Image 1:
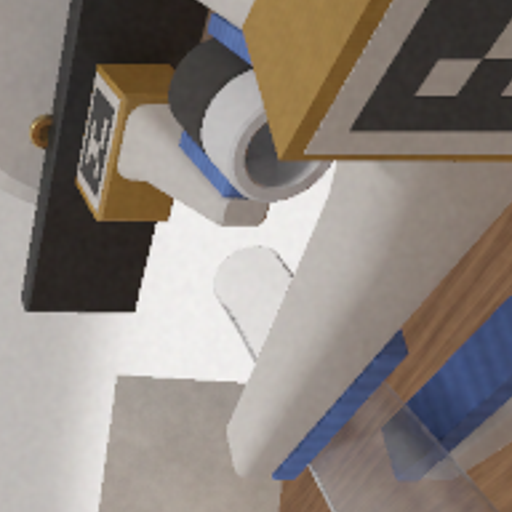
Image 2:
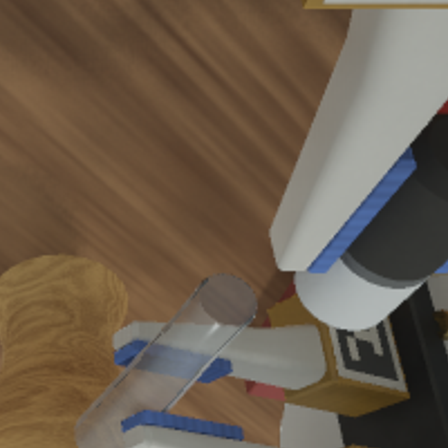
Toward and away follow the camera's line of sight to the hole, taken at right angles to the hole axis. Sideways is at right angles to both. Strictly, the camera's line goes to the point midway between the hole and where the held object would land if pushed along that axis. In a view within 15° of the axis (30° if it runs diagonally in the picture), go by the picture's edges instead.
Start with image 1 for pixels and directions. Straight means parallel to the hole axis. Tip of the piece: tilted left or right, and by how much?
Left by 2°

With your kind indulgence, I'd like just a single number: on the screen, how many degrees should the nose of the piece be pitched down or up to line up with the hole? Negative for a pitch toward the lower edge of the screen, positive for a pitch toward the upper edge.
-4°

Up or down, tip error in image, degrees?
Up 4°

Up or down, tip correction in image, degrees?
Down 4°

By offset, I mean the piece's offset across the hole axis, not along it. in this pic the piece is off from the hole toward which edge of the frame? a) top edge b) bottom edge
b

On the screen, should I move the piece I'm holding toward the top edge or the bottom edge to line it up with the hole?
top

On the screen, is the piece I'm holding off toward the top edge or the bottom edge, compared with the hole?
bottom
